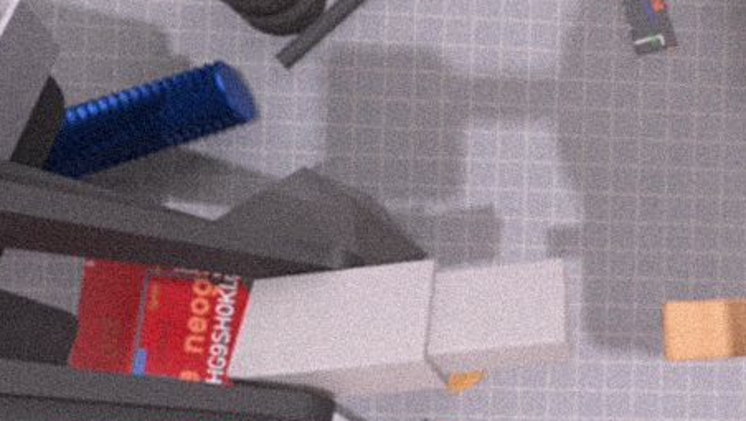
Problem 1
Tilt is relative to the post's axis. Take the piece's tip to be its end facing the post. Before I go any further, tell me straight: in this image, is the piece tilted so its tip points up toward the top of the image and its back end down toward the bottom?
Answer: Yes

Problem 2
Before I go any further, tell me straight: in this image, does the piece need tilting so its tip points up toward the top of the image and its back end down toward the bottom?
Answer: No

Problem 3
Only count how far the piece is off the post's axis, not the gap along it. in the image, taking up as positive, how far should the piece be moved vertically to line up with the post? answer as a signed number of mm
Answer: -4.7 mm

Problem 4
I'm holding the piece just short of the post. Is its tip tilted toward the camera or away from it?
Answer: Toward the camera.

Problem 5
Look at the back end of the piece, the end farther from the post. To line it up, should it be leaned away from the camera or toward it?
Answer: Toward it

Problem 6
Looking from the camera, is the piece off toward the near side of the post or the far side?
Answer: Far side

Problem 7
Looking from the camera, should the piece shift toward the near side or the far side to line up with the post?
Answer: Near side
